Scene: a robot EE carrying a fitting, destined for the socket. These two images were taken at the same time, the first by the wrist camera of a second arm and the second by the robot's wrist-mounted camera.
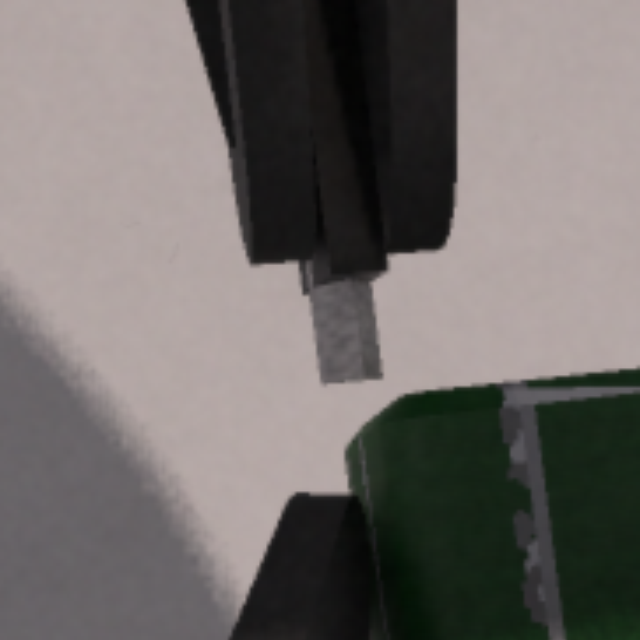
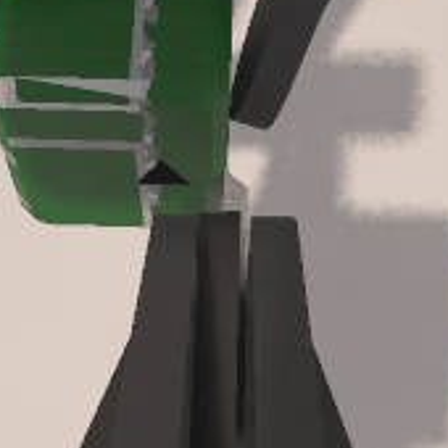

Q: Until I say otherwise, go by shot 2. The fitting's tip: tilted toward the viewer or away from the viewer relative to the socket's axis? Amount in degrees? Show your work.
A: Tip at (226, 181)
30 mm back along its center line: (218, 441)
If it were straight, that would be at (218, 446)
The difference has a component of 4.6 px toward the viewer
At about 2.71 px/mm, that's 4.6 / 2.71 = 1.7 mm
Its tail end leans asin(1.7 / 30) = 3° that way, so its tip points away from the viewer
Final answer: Away, 3°
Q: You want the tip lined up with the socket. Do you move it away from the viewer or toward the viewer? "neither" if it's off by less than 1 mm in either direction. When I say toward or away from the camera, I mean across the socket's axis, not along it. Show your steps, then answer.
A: Shot 2: tip at (226, 181), socket at (162, 176)
Shot 1: tip at (356, 380), socket at (448, 405)
Let g be the gap along the axis, d the offset away from shot 2's camera, and s the offset to the right in shot 2
s ≈ 7.3 mm
In shot 2 it looks 0.1 mm out along the axis: 0.87 g + 0.49 d - 0.02 s = 0.1
In shot 1 it looks 2.8 mm out along the axis: 1.0 g - 0.08 d + 0.01 s = 2.8
Solving: g = 2.4 mm, d = -3.8 mm
Final answer: Away
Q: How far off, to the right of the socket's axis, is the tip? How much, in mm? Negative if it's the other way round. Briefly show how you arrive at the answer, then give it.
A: Tip at (226, 181), socket at (162, 176)
Gap along the axis ≈ 2.4 mm
Pushed straight in, it lands at (227, 163)
Its miss has a component of 63.5 px to the right
Scale that way ≈ 8.76 px/mm
Offset = 63.5 / 8.76 = 7.2 mm
Final answer: 7.2
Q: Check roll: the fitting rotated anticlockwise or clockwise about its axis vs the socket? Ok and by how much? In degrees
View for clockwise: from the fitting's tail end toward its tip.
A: Can't tell exactly from this view: somewhere between 15° clockwise and 14° anticlockwise. A closer look or another angle would help.
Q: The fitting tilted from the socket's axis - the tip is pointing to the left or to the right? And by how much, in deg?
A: 0°
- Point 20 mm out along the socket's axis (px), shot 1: (415, 154)
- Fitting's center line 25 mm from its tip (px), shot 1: (313, 43)
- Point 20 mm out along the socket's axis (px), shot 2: (152, 338)
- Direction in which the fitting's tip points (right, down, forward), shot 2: [0.03, -0.87, 0.49]
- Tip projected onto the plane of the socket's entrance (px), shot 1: (360, 411)
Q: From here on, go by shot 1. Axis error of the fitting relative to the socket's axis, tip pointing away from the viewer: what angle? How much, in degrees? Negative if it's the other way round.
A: 3
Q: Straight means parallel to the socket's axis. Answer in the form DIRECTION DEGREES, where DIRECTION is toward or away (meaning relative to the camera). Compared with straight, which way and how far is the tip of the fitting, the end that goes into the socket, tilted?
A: away 3
